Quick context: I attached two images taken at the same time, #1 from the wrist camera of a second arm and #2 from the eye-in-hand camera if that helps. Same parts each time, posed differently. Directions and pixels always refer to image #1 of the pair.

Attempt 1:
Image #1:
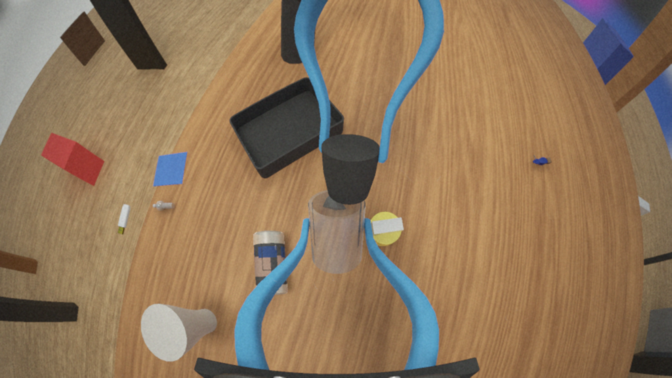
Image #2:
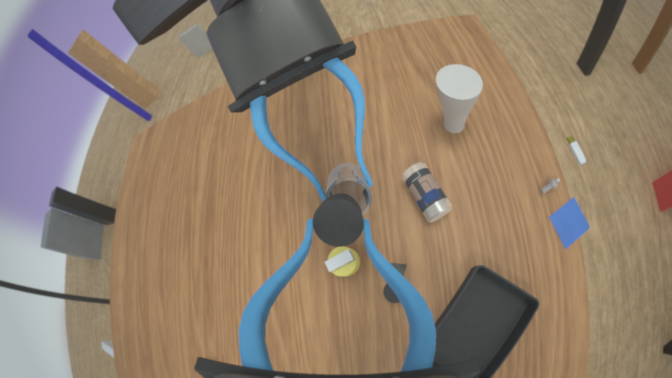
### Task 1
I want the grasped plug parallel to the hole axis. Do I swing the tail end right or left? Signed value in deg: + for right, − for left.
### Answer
-2

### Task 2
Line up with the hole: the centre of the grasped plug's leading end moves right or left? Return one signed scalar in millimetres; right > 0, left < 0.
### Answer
-6.5

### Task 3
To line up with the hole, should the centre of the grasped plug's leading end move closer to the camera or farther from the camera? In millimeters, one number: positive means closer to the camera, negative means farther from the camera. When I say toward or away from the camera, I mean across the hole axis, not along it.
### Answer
2.2

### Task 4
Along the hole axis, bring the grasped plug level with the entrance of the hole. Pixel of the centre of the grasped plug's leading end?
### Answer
[348, 201]

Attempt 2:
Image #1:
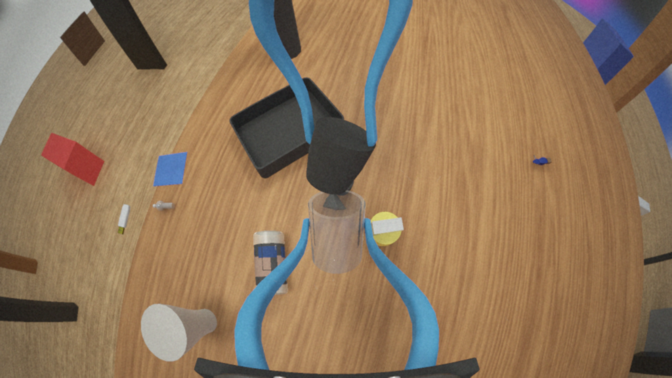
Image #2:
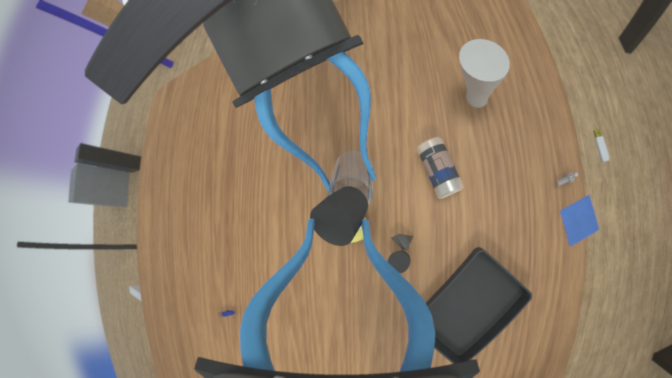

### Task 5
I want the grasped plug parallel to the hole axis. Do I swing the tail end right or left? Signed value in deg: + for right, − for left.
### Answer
-19

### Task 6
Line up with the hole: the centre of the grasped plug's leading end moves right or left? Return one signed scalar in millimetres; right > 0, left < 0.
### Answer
5.1

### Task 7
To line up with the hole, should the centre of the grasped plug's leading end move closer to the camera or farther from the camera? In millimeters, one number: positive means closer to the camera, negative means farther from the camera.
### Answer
-4.7

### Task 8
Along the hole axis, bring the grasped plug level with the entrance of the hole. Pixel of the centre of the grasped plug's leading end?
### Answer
[327, 207]

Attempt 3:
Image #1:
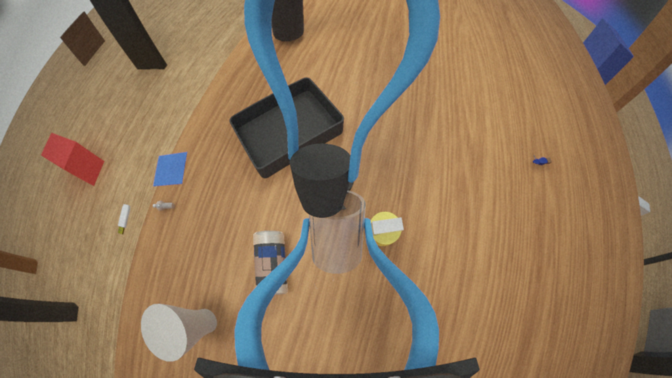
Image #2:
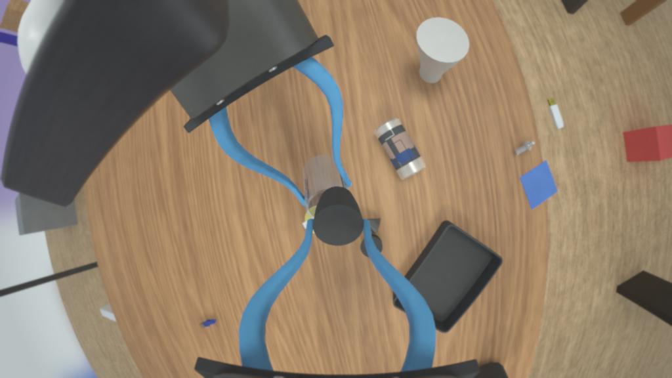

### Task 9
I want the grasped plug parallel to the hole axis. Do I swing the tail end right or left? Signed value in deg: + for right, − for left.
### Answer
0

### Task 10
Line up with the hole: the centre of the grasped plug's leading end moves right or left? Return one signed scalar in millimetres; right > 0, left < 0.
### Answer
8.1

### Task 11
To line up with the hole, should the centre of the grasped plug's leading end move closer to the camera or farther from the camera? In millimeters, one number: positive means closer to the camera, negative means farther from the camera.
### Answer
-3.8

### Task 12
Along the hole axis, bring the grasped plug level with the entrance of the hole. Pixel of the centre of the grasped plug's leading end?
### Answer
[322, 206]

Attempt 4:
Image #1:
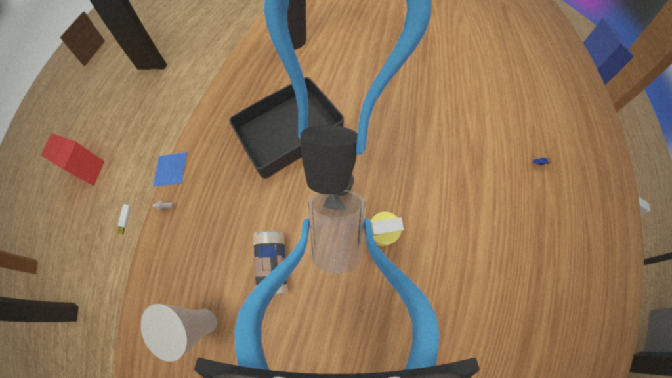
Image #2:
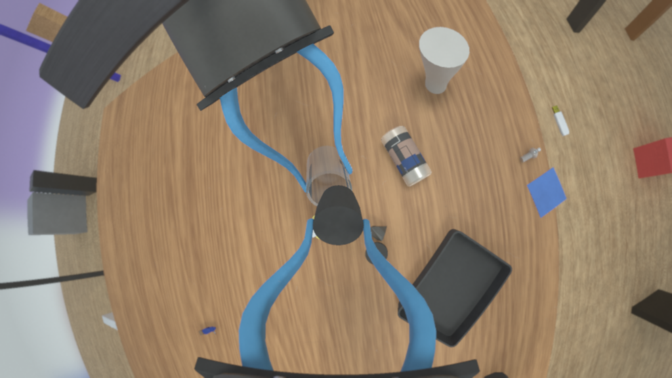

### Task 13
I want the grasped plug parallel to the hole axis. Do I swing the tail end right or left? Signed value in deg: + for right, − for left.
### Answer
-4

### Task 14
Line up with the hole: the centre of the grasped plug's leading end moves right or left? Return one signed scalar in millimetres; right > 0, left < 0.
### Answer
5.1

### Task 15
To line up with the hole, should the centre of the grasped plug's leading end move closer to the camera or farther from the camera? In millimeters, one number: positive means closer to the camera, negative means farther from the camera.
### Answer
2.3

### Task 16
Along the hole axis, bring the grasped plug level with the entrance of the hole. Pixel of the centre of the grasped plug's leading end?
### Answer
[327, 200]

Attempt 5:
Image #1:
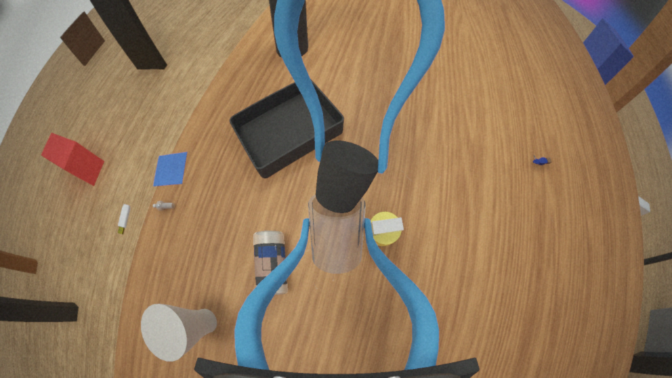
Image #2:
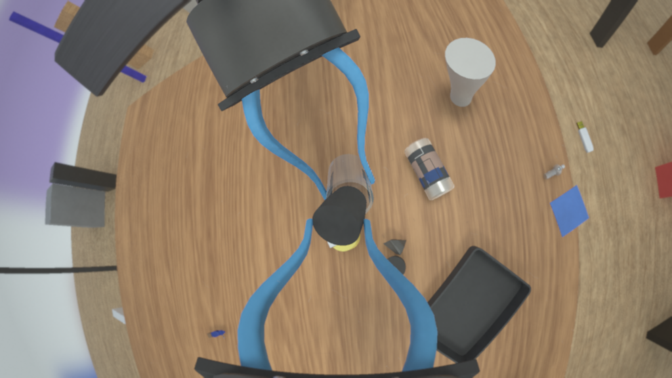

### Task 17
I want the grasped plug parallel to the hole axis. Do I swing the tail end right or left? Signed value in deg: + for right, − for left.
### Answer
-17

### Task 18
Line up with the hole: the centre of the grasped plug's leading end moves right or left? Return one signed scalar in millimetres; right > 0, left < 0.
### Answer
0.7

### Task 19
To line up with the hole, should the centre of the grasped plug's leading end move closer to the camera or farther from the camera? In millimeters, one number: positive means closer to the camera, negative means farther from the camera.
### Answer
-1.8

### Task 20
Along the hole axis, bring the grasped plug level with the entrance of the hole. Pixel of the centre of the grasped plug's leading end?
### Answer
[335, 204]
